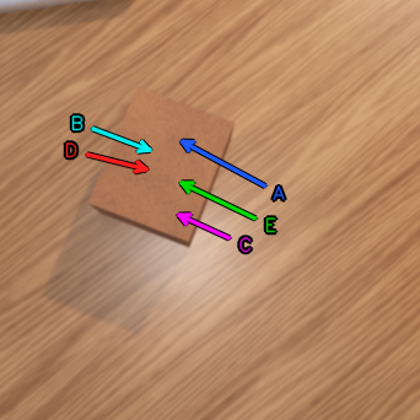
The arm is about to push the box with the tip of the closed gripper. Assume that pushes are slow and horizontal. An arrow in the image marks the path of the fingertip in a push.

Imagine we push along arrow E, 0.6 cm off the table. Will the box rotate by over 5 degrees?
No.
